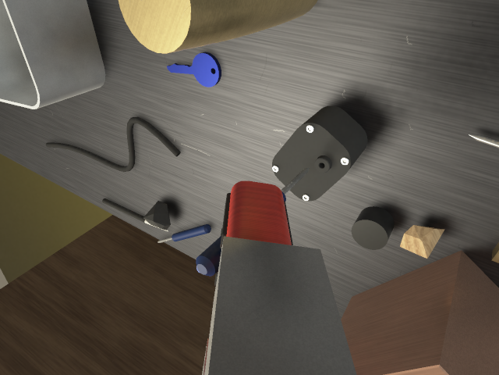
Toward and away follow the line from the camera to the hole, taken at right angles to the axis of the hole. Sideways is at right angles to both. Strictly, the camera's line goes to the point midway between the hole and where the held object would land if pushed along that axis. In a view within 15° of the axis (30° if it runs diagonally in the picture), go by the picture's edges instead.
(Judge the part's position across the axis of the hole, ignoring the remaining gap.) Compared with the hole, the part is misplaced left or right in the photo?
Left
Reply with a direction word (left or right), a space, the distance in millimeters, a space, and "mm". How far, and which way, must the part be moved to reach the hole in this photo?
right 4 mm
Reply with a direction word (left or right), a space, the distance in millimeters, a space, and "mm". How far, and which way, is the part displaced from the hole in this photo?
left 4 mm
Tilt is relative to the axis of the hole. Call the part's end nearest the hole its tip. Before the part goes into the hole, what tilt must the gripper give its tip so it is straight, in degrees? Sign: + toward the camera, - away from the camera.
+3.7°
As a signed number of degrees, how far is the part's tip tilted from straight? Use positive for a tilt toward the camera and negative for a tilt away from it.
-3.7°
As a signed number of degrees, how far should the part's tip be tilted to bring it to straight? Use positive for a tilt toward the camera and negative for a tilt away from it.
+3.7°
